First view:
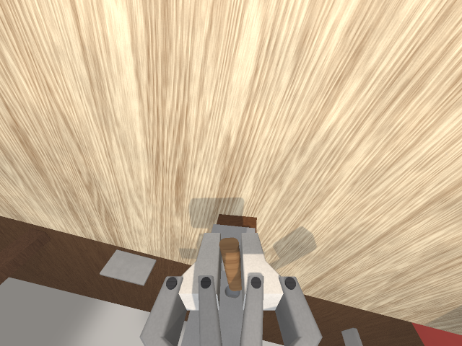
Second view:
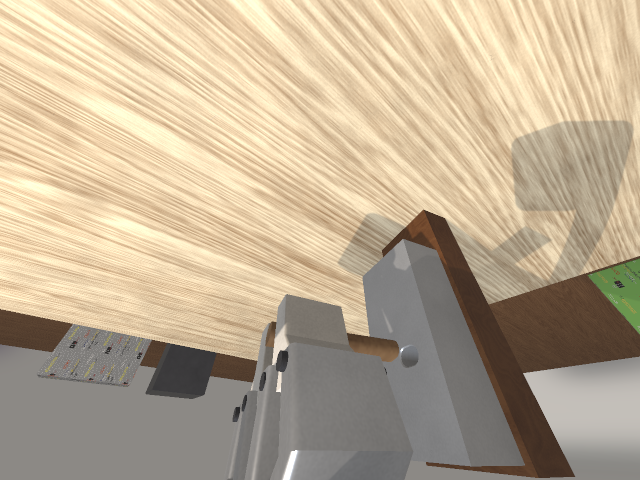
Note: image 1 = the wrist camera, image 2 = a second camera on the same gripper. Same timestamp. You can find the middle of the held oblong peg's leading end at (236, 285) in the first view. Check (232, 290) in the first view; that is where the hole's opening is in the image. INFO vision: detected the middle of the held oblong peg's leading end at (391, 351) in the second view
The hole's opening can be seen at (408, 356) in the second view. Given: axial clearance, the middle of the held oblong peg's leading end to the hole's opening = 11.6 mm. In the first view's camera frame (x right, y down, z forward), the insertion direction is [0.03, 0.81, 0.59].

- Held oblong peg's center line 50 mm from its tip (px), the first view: (229, 247)
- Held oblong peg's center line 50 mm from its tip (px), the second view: (278, 335)
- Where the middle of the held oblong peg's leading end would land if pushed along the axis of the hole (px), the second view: (413, 354)
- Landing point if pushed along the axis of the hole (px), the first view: (236, 291)

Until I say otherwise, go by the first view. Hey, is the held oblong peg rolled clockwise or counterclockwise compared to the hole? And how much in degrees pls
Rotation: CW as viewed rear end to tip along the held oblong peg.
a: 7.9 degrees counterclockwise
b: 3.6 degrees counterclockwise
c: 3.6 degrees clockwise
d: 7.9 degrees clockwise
a

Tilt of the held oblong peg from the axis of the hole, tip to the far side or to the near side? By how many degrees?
Near side, 0.7 degrees

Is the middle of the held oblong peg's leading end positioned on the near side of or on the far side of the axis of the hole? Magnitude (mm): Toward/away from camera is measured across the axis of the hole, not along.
Near side, 0.6 mm

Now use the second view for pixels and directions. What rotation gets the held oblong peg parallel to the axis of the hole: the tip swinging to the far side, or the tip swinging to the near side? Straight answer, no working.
Far side
